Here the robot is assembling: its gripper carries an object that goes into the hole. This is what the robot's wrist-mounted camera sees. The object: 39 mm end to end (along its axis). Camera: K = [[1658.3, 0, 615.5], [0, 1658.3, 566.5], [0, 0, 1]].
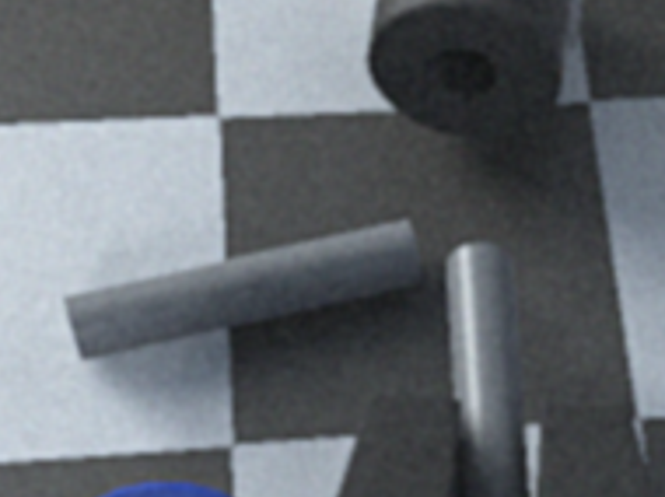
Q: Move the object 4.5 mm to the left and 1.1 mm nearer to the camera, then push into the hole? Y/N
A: No. Swing the object's rear end 9° to the left and 2° further from the camera, pivoting on its tip. Then make that move, and slide it straight in.

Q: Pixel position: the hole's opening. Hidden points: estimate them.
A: (464, 75)

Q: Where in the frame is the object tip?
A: (480, 263)

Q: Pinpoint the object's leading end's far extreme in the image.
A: (477, 283)

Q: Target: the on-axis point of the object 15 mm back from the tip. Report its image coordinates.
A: (488, 379)

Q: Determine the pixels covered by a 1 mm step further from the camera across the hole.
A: 5.9

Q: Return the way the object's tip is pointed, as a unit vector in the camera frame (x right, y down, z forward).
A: [-0.09, -0.90, 0.43]

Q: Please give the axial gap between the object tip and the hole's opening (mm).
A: 24.8

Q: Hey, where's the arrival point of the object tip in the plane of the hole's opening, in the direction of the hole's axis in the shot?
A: (502, 88)

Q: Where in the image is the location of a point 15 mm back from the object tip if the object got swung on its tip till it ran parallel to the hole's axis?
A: (466, 380)
